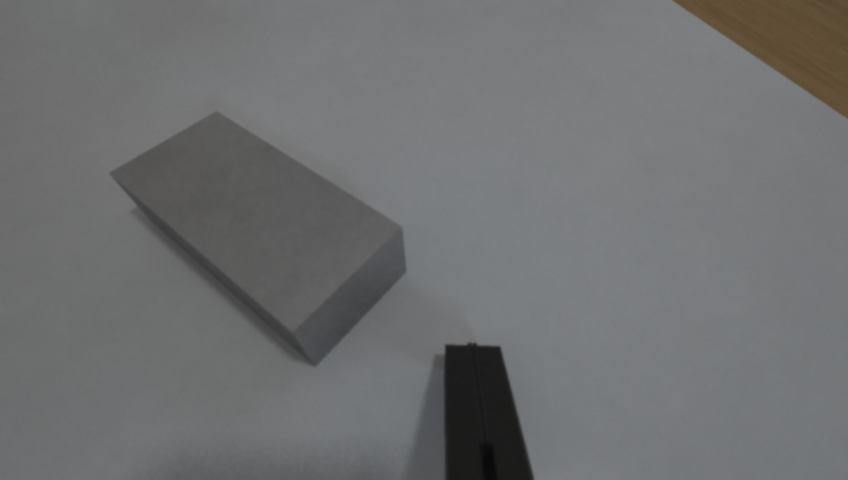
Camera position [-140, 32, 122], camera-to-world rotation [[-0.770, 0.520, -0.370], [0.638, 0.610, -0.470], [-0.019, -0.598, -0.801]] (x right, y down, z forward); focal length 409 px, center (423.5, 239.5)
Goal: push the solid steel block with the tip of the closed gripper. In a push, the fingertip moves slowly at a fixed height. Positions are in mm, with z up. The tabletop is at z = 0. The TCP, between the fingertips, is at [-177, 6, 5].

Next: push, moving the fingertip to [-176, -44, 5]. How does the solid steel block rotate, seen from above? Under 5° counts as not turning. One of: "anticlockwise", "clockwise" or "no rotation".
anticlockwise

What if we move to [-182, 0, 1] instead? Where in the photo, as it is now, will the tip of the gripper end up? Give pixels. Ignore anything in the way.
[469, 339]
